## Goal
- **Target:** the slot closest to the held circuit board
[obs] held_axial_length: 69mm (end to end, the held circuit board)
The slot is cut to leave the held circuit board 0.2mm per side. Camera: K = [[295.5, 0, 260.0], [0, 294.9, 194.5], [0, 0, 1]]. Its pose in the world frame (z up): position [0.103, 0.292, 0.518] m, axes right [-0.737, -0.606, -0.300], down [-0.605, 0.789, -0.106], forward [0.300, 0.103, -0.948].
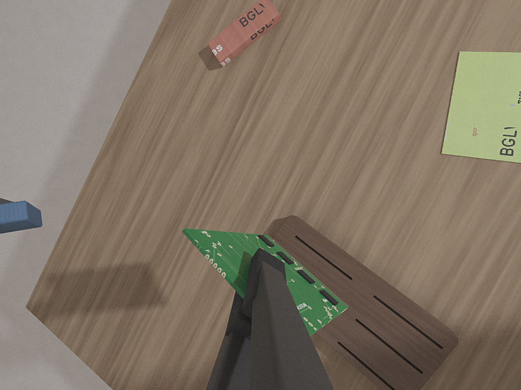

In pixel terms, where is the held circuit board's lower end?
(304, 268)
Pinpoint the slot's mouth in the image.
(322, 257)
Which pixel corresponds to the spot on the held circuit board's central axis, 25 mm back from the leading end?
(284, 272)
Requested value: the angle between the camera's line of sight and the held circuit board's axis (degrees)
21
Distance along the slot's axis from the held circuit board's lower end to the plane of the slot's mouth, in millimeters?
Hard to tell when looking along the axis: probably 81 to 108 mm. A side view would help.
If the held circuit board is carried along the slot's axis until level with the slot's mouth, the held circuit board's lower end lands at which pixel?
(322, 254)
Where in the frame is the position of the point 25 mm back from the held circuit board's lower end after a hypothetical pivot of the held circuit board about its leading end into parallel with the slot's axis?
(295, 276)
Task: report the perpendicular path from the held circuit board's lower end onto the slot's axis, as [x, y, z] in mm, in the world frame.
[-1.8, 1.8, 0.0]
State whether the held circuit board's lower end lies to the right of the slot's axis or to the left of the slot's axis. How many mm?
0.3 mm left
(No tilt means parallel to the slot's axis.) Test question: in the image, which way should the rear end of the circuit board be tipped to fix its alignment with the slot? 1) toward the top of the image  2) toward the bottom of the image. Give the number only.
2
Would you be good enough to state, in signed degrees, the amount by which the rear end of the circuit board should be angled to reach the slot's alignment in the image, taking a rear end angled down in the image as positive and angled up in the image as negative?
+3°
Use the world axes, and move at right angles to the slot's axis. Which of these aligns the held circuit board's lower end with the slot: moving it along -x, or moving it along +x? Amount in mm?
1.8 mm -x
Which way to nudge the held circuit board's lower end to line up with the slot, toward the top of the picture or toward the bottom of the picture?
down
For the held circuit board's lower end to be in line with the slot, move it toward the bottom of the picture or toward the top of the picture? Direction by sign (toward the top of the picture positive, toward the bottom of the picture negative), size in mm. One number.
-2.5
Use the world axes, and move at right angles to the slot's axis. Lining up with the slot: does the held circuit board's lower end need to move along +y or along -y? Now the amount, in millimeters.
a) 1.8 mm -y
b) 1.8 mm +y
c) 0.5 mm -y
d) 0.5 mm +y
b
